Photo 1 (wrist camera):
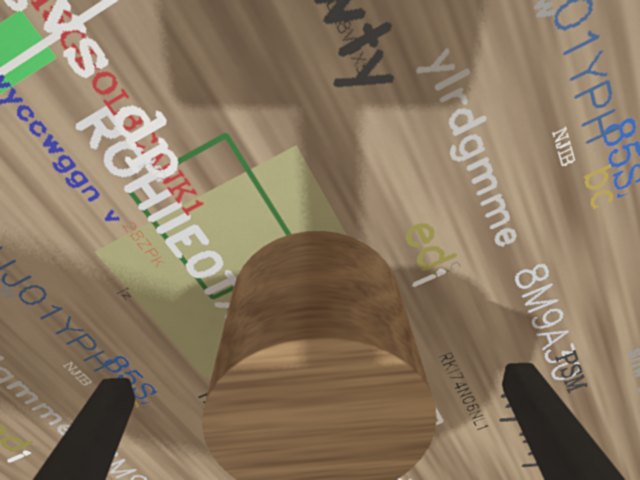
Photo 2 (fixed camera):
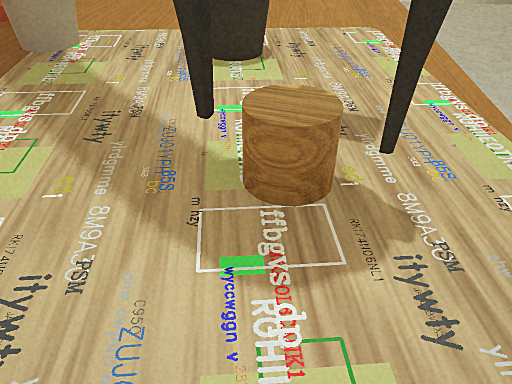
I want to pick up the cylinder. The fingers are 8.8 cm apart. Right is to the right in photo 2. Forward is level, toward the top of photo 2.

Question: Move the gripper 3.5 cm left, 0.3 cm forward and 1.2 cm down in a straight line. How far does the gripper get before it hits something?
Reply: About 2.2 cm
